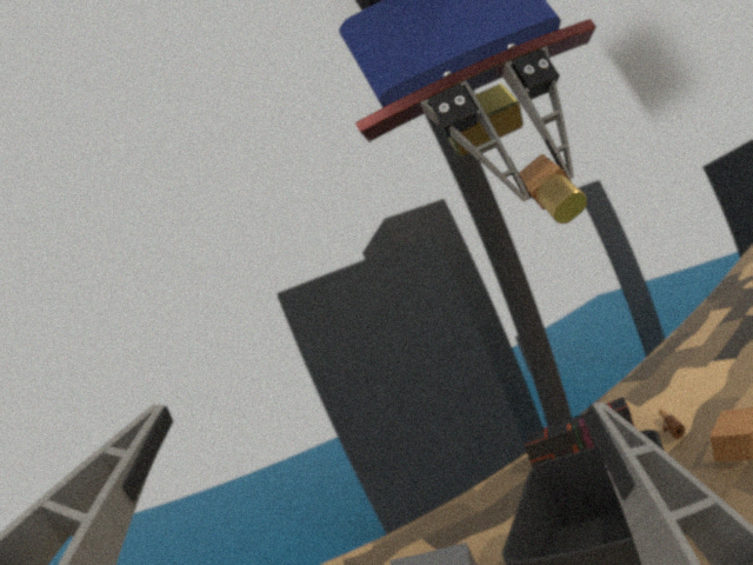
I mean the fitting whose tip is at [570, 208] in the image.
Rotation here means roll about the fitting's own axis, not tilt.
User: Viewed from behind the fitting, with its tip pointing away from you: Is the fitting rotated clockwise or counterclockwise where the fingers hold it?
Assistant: Clockwise

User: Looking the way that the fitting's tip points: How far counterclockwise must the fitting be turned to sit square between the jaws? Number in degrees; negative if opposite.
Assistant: 18
